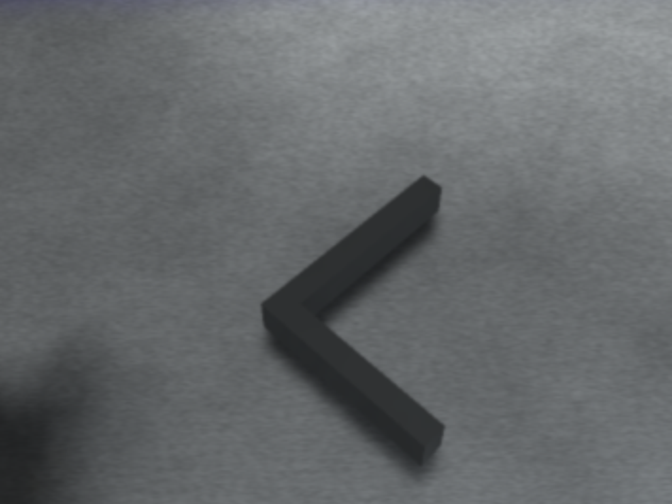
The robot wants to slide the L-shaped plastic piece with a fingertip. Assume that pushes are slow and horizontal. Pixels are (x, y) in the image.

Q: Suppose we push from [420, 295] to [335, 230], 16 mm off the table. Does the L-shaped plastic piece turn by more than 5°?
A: Yes.
